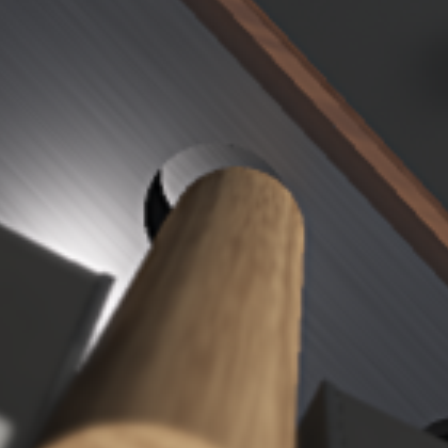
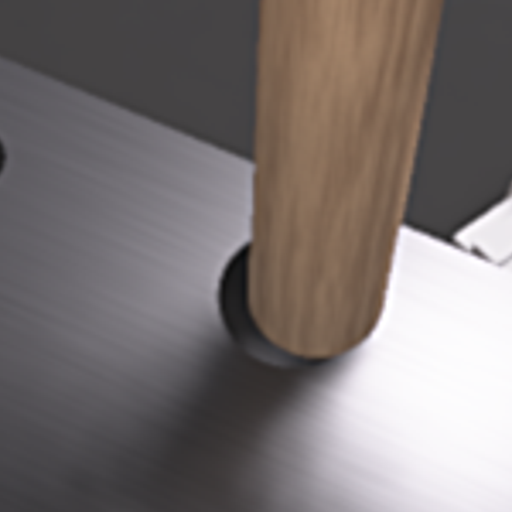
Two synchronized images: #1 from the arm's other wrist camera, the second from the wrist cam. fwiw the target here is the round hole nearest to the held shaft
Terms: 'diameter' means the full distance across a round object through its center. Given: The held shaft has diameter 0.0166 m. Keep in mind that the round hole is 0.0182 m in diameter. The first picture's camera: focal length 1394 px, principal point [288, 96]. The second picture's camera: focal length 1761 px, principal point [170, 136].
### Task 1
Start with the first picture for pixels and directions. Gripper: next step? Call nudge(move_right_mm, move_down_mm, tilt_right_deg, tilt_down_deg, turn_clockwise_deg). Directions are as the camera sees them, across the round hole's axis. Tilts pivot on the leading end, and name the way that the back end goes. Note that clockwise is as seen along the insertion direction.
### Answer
nudge(-2.4, -1.7, 1, 4, 0)
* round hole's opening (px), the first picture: [217, 215]
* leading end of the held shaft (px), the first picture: [236, 234]
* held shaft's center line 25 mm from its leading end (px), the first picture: [222, 280]
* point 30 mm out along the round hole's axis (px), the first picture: [202, 288]
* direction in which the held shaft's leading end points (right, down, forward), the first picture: [0.02, -0.10, 1.00]
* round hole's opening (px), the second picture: [291, 297]
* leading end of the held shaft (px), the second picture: [317, 294]
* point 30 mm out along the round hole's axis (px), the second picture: [315, 186]
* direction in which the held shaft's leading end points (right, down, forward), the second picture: [0.02, 0.52, 0.85]
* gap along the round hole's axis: 2.5 mm
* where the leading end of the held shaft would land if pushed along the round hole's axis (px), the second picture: [315, 302]
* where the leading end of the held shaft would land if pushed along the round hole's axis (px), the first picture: [236, 228]
